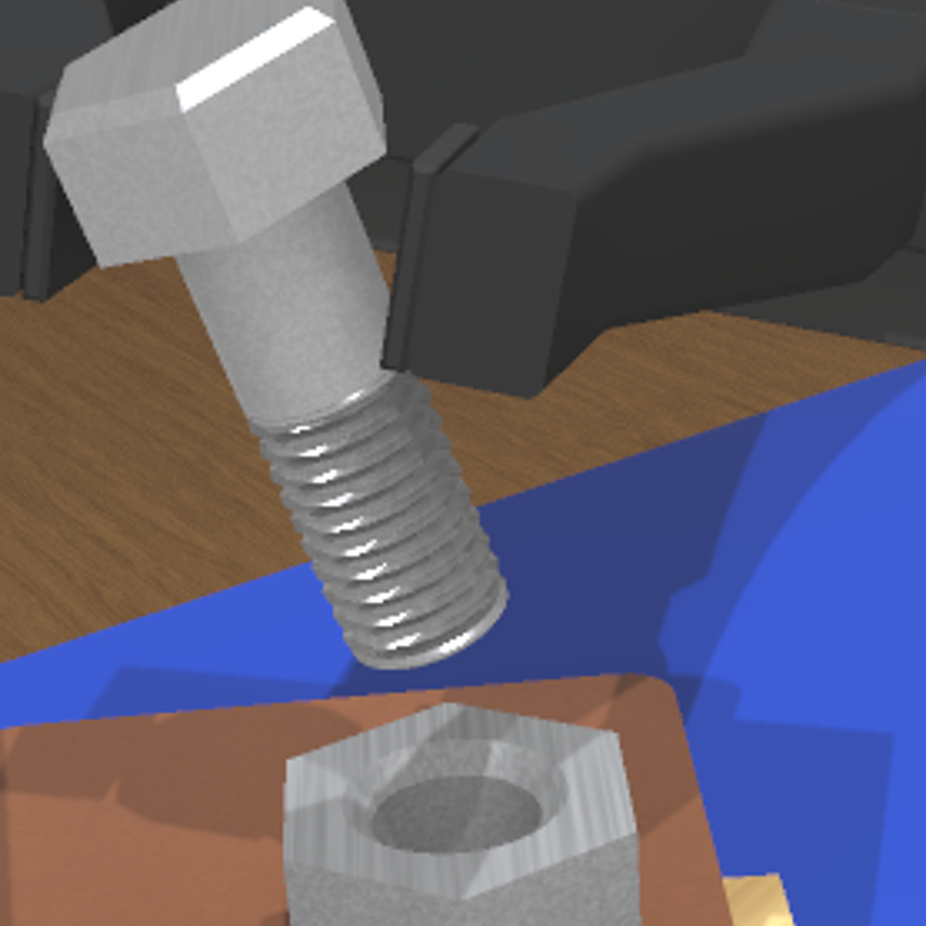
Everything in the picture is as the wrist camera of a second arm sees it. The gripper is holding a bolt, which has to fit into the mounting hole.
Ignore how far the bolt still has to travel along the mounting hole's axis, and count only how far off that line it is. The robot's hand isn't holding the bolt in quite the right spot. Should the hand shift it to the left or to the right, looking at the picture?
It should shift it to the right.
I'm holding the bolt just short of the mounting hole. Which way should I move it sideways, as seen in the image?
Right.
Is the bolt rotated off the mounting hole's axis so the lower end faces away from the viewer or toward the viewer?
Away
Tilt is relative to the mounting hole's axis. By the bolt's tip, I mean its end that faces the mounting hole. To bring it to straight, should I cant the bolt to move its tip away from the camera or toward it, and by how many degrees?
Tip toward the camera, 4°
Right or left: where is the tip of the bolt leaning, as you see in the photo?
right
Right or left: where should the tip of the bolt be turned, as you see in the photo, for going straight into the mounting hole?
left
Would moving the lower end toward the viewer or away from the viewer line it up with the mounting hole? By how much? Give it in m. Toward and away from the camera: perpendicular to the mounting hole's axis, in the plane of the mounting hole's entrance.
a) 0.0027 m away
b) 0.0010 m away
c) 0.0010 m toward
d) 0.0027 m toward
b
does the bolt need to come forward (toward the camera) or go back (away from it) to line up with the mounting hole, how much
back, 1.0 mm
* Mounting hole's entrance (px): [454, 794]
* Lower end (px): [430, 623]
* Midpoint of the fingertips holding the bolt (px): [220, 236]
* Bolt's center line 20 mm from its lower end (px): [325, 374]
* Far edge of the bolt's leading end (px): [425, 583]
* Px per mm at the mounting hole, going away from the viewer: 6.9
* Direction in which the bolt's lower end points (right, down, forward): [0.40, 0.77, 0.50]
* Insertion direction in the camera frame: [0.13, 0.86, 0.50]
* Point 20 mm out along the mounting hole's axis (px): [433, 543]
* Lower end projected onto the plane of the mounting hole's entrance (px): [445, 802]
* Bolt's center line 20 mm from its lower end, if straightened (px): [406, 348]
